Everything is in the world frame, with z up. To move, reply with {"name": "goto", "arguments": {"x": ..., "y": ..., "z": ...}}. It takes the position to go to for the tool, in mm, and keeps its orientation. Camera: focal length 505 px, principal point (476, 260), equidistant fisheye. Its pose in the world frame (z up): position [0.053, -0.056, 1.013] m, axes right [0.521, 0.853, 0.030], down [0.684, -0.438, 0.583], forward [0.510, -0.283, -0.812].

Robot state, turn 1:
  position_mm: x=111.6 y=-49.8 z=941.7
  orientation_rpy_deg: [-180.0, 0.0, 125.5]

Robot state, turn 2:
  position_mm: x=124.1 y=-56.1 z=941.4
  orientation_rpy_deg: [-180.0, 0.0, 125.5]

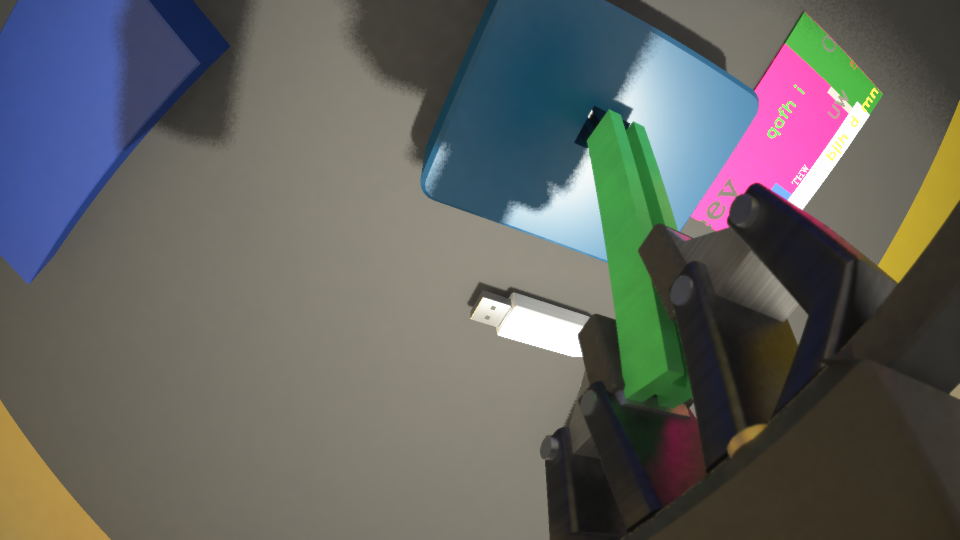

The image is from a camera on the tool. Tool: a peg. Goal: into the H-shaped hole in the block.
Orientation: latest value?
[-180.0, 0.0, 125.5]
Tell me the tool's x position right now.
124.1 mm
